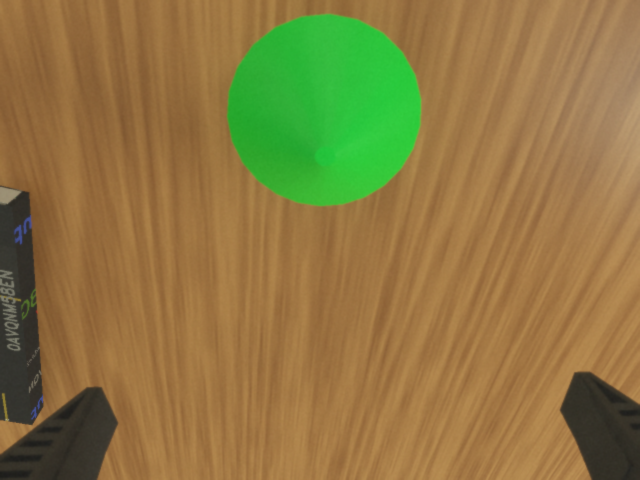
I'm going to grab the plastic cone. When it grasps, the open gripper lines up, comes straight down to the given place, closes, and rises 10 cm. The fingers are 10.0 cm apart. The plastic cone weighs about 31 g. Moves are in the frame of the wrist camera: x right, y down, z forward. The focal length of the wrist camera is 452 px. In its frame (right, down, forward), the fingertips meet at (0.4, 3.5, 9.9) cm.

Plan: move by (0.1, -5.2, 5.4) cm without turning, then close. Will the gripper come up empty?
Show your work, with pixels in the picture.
Open fingertips: (186, 193) and (481, 181)
Their height above the table: 0.9 cm
Way in: clear.
The fingers overlap it by 0.9 cm from their tips.
They meet a corner or a slope.
That's too steep for friction to hold.
Answer: Yes.

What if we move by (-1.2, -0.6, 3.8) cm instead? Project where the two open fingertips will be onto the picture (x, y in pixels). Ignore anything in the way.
(126, 339) and (456, 328)

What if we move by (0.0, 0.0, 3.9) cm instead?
(169, 358) and (495, 348)
